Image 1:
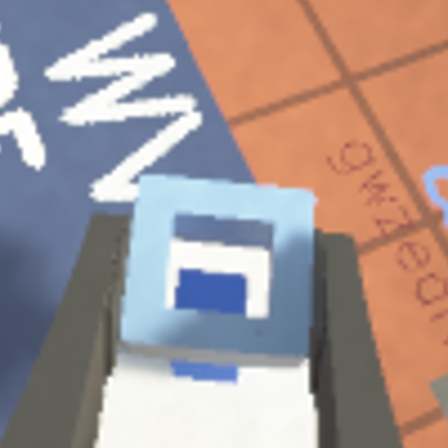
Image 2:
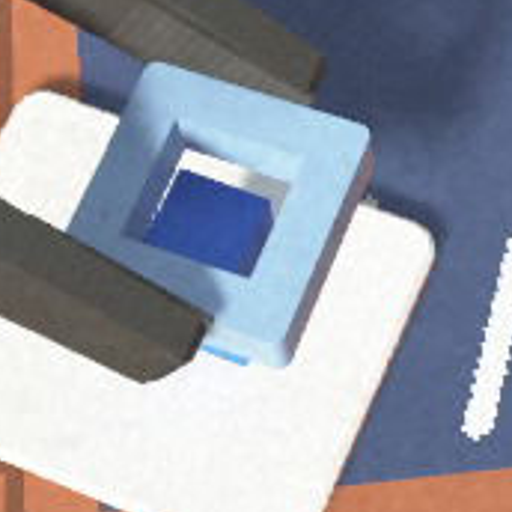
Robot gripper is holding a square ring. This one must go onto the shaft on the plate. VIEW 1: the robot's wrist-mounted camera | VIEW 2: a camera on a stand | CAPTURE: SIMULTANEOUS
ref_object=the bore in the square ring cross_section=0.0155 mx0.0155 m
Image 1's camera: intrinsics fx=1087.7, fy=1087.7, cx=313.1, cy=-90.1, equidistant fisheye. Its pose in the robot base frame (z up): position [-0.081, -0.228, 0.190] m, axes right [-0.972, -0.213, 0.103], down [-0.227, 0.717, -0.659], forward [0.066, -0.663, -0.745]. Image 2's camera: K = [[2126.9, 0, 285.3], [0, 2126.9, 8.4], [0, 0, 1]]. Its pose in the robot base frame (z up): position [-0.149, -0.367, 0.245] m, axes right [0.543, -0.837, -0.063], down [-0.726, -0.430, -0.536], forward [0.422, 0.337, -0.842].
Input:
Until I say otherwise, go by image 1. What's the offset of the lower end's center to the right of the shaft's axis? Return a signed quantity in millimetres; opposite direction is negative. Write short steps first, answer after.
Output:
Lower end at [218, 281], shaft at [210, 304]
Gap along the axis ≈ 3.1 mm
Pushed straight on, it lands at [217, 288]
Its miss has a component of 6.1 px to the right
Scale that way ≈ 6.37 px/mm
Offset = 6.1 / 6.37 = 1.0 mm
=> 1.0

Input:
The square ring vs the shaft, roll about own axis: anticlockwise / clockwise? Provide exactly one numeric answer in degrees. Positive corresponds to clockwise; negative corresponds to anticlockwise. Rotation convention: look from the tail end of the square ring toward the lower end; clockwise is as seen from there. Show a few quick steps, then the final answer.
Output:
Across its lower end, its midline runs from [130, 272] to [306, 288]
Matched to the shaft, that would run from [130, 269] to [305, 290]
So it's rolled about 1° anticlockwise
=> -1

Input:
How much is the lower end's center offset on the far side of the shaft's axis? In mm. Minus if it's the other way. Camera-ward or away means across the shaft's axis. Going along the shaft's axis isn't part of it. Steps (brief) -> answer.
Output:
Image 1: lower end at [218, 281], shaft at [210, 304]
Image 2: lower end at [220, 226], shaft at [204, 224]
Let g be the gap along the axis, d the offset away from image 1's camera, and s the offset to the right in image 1
s ≈ 1.0 mm
In image 1 it looks 3.7 mm out along the axis: 0.35 g + 0.94 d - 0.01 s = 3.7
In image 2 it looks -0.7 mm out along the axis: 0.46 g - 0.49 d - 0.74 s = -0.7
Solving: g = 3.1 mm, d = 2.8 mm
=> 2.8

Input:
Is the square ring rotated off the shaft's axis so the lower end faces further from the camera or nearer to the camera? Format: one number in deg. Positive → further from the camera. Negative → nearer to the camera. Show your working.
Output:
If it were straight, the square ring would be seen about 22° from end-on
It's seen about 20° from end-on
Its tail end leans 22 - 20 = 2° nearer to the camera, so its lower end points further from the camera
=> 2

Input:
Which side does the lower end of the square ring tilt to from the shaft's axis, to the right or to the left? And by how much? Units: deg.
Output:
2 deg left
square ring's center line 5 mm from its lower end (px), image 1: [219, 269]
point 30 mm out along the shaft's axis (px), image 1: [215, 225]
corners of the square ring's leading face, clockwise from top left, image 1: [139, 193], [308, 209], [302, 371], [120, 355]
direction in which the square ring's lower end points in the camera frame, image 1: [-0.13, 0.64, 0.76]
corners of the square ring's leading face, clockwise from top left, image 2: [159, 91], [377, 159], [287, 373], [60, 294]
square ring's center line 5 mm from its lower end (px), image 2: [215, 207]
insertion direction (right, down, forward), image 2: [0.06, 0.54, 0.84]
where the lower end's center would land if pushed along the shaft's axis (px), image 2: [223, 238]

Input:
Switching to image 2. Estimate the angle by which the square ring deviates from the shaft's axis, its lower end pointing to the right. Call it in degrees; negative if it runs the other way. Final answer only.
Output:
2

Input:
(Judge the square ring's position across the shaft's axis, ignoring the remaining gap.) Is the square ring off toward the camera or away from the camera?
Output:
toward the camera

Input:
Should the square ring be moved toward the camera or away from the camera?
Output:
away from the camera
